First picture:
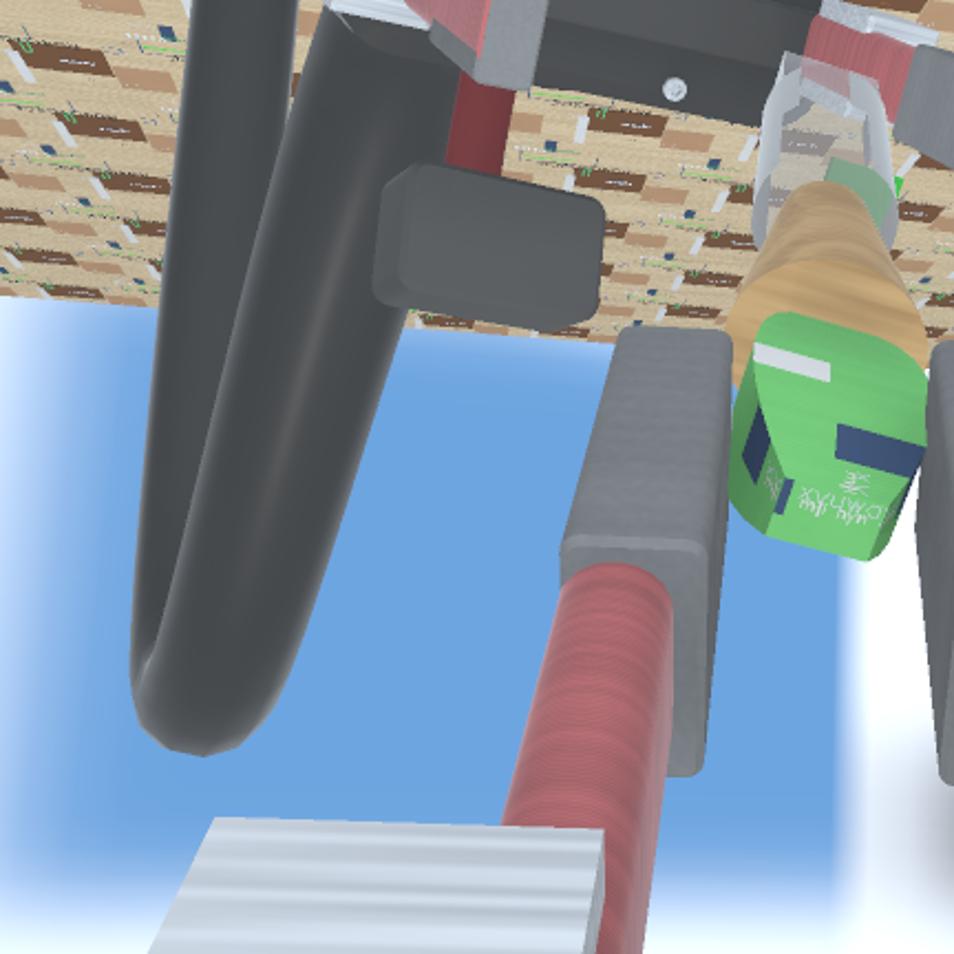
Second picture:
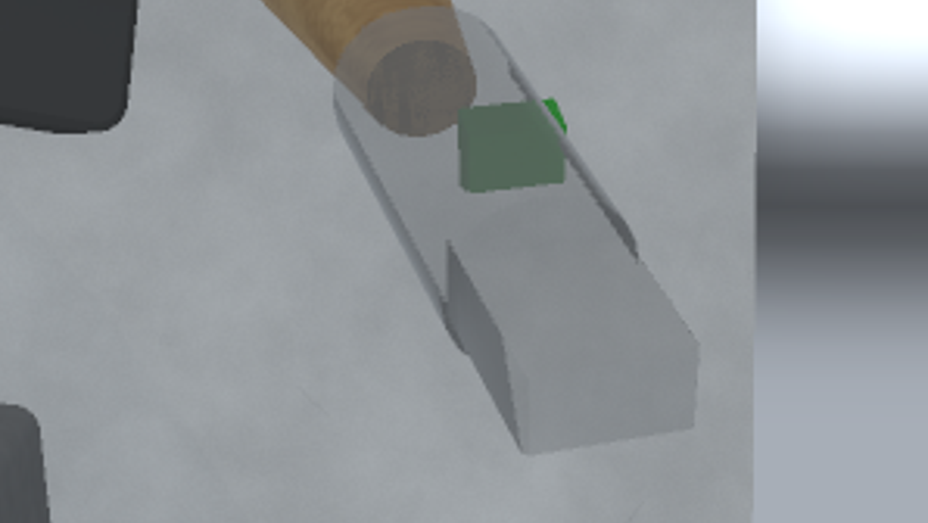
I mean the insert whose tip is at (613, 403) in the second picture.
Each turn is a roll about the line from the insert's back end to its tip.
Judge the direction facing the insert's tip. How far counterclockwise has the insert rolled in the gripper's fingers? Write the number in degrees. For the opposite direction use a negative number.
+14
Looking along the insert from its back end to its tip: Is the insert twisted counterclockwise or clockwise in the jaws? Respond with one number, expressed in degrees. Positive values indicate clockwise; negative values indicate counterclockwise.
+14
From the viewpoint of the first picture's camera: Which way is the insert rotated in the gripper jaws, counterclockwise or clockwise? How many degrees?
Clockwise, 14 degrees
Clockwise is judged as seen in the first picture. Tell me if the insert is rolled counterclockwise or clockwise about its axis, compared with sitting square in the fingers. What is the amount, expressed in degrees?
Clockwise, 14 degrees
